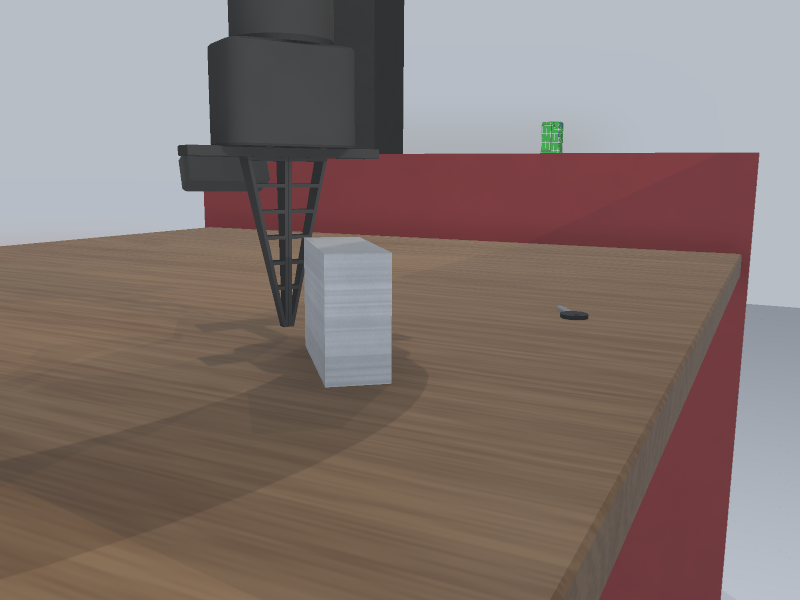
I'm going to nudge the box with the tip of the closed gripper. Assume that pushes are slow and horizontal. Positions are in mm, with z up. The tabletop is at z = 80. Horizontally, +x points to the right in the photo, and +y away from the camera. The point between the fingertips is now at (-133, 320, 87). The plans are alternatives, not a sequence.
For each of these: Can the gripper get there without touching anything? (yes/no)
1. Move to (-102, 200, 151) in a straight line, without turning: no
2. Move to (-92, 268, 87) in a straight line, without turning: no
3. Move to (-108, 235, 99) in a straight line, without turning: no
